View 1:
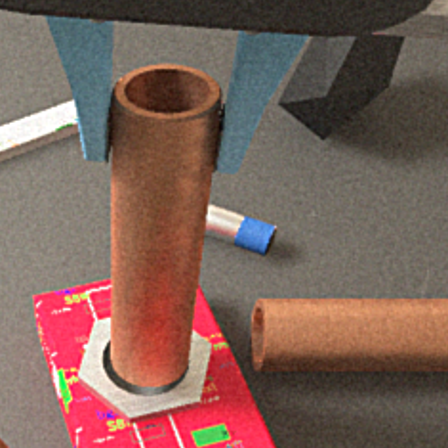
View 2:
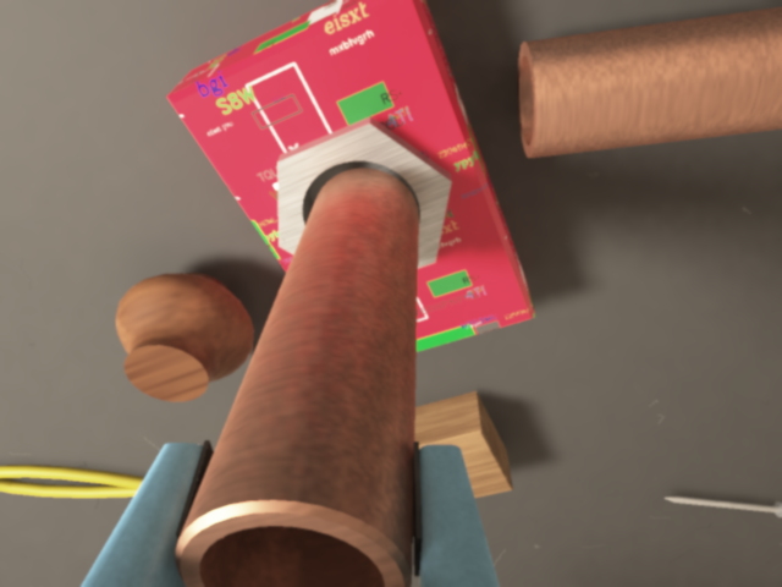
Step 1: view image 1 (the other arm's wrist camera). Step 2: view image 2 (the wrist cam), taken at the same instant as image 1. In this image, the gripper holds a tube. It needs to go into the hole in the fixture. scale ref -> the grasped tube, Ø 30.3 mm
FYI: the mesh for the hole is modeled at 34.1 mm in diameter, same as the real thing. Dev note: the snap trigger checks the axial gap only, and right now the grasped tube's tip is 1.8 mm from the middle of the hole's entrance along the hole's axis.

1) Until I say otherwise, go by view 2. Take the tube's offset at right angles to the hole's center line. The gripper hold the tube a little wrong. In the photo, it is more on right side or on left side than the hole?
Right side

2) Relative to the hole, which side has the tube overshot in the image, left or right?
Right

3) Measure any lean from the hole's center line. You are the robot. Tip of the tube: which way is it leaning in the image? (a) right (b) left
a

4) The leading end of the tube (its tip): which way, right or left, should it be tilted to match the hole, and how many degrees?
Left, 2°

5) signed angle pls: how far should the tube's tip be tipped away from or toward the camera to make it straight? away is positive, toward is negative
-6°

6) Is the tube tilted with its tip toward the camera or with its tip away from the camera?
It's tilted 6° with its tip away from the camera.
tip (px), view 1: [149, 357]
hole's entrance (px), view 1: [145, 359]
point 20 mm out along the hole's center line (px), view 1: [148, 327]
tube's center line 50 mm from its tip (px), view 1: [156, 255]
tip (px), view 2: [366, 218]
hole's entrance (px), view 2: [361, 215]
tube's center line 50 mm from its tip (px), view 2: [345, 320]
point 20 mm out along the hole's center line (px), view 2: [356, 255]
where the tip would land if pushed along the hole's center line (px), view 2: [366, 215]
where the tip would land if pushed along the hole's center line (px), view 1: [149, 360]

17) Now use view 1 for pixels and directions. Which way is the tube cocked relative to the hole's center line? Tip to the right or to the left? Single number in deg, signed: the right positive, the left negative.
2

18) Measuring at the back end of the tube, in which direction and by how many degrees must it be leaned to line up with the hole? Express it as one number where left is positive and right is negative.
-2°

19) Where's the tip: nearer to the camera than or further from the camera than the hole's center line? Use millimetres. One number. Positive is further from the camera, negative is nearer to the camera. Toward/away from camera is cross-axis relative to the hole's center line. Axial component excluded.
0.0
